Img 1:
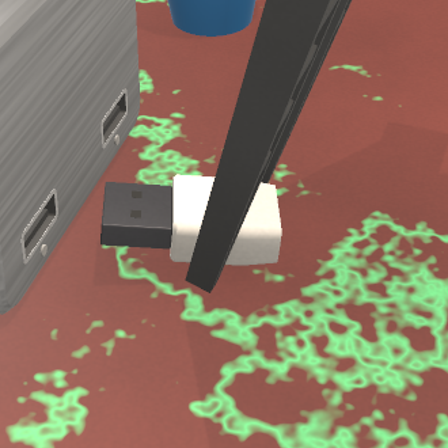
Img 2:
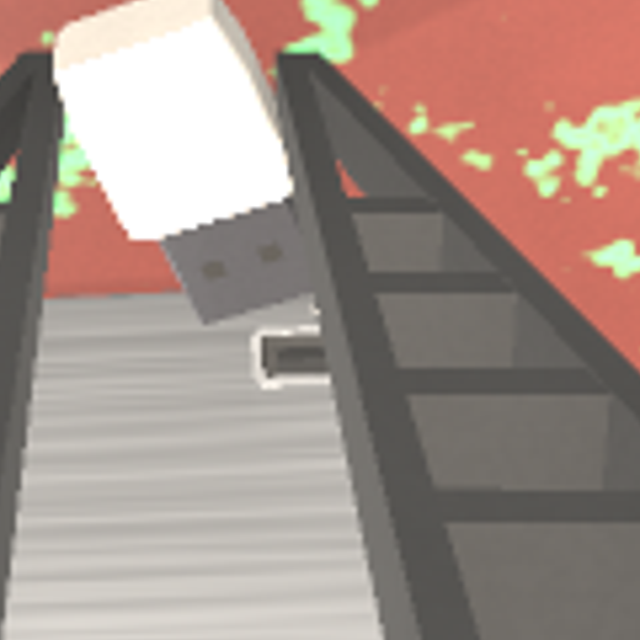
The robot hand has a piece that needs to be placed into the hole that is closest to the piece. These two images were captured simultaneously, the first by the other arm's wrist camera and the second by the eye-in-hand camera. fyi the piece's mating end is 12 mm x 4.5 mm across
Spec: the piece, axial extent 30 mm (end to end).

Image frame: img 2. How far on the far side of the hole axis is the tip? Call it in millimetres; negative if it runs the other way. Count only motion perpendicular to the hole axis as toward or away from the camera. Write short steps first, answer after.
Img 2: tip at (264, 291), hole at (328, 353)
Img 1: tip at (102, 212), hole at (40, 225)
Let g be the gap along the axis, d the offset away from img 2's camera, and s the offset to the right in img 2
s ≈ -5.6 mm
In img 2 it looks 5.2 mm out along the axis: 0.64 g + 0.76 d + 0.02 s = 5.2
In img 1 it looks 10.1 mm out along the axis: 0.93 g + 0.23 d - 0.3 s = 10.1
Solving: g = 9.3 mm, d = -0.8 mm
Final answer: -0.8
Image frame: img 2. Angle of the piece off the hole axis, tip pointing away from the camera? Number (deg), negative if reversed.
-5
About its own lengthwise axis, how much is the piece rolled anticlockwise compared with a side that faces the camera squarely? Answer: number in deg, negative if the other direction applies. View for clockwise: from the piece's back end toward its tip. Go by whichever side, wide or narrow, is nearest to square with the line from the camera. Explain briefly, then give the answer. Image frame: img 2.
Across its tip, its midline runs from (202, 310) to (327, 272)
Square to the camera, that would run from (204, 322) to (324, 261)
So it's rolled about 15° clockwise
Final answer: -15
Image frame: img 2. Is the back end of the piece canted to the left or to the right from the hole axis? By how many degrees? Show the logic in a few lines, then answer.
Tip at (264, 291)
30 mm back along its center line: (132, 26)
If it were straight, that would be at (250, 26)
The difference has a component of 120.6 px to the left
At about 12.47 px/mm, that's 120.6 / 12.47 = 9.7 mm
Its back end leans asin(9.7 / 30) = 19° that way, so its tip points to the right
Final answer: left, 19 degrees
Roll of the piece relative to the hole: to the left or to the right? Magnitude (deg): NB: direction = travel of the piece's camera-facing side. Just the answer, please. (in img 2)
0 degrees
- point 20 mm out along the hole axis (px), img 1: (150, 247)
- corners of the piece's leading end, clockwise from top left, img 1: (105, 180), (104, 201), (100, 245), (101, 224)
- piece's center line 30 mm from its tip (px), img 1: (274, 223)
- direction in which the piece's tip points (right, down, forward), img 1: [-1.00, -0.07, -0.04]
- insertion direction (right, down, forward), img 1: [-0.95, -0.11, 0.29]
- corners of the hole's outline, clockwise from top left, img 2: (259, 336), (392, 329), (399, 372), (263, 378)
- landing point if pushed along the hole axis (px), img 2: (267, 361)
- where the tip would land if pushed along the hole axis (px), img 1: (53, 203)
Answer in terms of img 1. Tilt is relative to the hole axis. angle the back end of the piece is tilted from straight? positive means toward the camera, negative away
-18°
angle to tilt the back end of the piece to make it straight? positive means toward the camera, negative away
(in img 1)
+18°
